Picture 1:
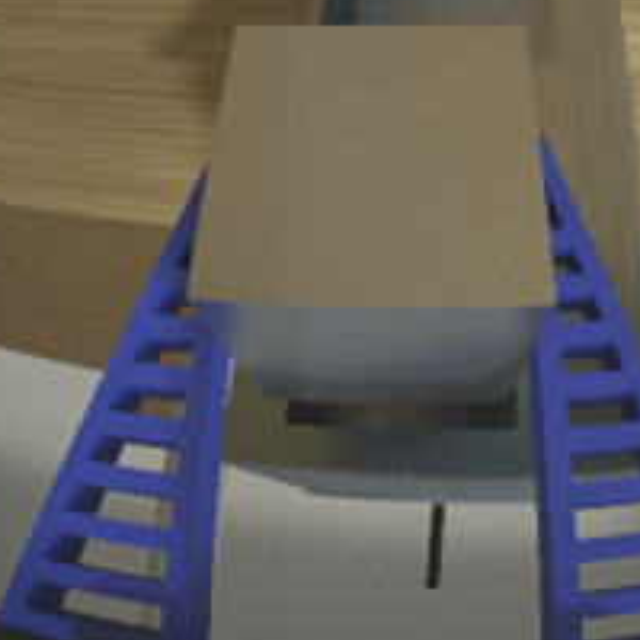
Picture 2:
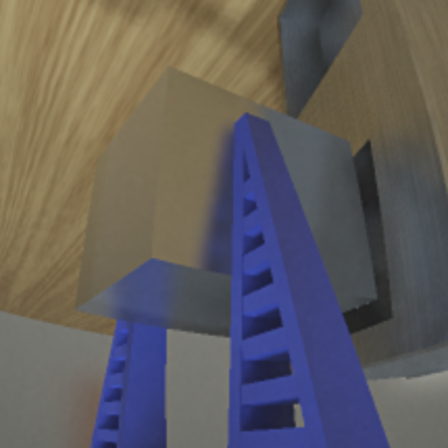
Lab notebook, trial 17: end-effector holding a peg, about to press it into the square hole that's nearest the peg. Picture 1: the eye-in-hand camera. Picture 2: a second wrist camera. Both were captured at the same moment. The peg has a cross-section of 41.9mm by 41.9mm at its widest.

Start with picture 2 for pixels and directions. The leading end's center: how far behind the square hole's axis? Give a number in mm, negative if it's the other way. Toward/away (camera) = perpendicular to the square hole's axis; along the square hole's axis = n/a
0.4
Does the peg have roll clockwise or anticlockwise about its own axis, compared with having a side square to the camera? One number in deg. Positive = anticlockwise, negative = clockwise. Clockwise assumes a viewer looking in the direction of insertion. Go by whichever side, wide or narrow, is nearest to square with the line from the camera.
30
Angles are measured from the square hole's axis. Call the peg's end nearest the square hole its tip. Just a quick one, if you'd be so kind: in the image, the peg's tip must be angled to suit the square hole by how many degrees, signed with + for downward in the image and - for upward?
-6°
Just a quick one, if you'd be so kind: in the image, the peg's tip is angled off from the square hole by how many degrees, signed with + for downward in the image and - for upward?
+6°
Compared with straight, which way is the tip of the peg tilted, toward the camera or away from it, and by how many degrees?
Away from the camera, 17°
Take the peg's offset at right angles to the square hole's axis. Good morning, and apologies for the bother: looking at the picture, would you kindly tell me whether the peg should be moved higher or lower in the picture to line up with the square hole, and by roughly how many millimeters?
Lower, by 1.3 mm
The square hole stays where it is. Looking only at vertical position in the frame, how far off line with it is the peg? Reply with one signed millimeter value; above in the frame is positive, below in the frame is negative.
+1.3 mm
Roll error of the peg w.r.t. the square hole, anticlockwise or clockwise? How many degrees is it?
anticlockwise, 4°
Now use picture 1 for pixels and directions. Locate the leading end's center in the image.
(387, 295)
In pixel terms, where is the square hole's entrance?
(403, 318)
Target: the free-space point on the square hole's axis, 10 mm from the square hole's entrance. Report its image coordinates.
(385, 300)
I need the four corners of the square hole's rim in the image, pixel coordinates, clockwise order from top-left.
(314, 223), (518, 207), (516, 429), (283, 424)
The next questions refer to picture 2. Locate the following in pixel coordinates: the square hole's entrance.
(338, 254)
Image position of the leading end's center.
(305, 246)
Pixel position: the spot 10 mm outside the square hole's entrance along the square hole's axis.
(303, 251)
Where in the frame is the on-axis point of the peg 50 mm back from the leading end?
(124, 198)
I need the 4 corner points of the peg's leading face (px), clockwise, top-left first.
(255, 209), (349, 141), (377, 298), (260, 341)
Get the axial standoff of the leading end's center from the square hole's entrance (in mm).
9.5 mm
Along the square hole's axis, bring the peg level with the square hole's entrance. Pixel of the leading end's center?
(338, 249)
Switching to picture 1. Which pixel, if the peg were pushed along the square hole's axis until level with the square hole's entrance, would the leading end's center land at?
(404, 312)
